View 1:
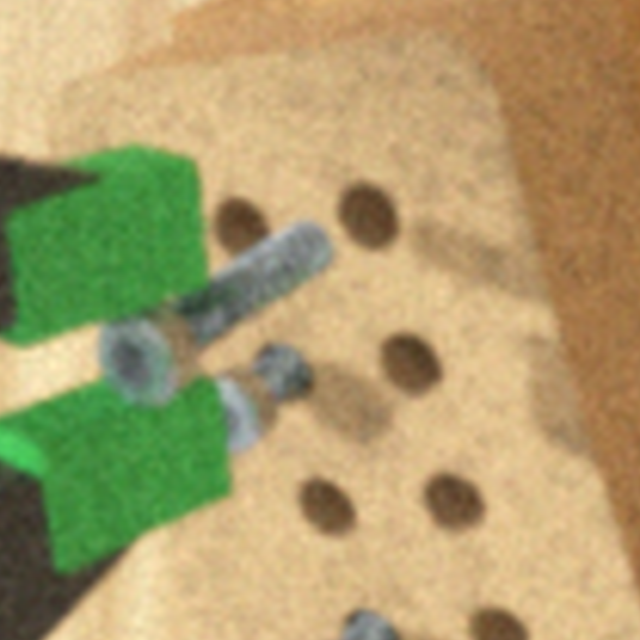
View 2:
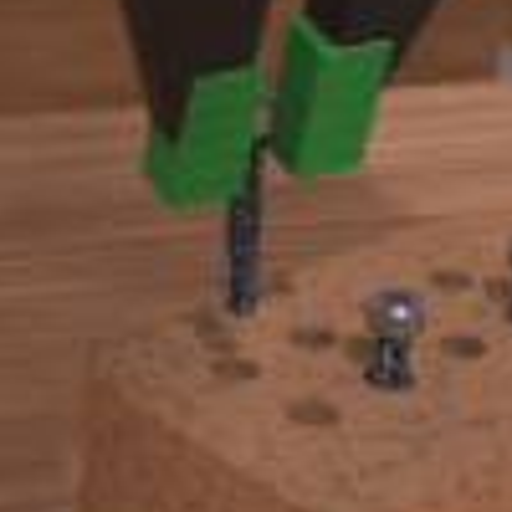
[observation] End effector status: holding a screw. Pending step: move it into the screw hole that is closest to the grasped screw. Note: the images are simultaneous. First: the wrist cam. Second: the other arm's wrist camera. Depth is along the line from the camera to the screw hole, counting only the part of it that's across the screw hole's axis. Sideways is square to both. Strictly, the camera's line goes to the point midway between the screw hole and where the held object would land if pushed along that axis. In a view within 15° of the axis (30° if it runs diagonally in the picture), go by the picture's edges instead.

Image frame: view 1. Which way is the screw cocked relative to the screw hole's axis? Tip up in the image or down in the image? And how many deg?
0 degrees
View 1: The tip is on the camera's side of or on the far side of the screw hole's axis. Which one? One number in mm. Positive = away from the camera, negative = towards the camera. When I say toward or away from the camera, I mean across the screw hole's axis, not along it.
0.4
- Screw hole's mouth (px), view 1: x=368, y=217
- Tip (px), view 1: x=313, y=243
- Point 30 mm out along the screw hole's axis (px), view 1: x=162, y=356
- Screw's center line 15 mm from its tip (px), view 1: x=209, y=312
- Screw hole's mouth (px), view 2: x=234, y=369
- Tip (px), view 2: x=238, y=309
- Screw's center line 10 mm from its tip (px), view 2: x=243, y=226
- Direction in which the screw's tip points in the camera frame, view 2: [-0.01, 0.90, 0.44]
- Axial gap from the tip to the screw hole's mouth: 7.8 mm
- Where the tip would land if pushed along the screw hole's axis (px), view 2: x=235, y=372
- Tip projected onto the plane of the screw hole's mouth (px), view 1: x=360, y=212
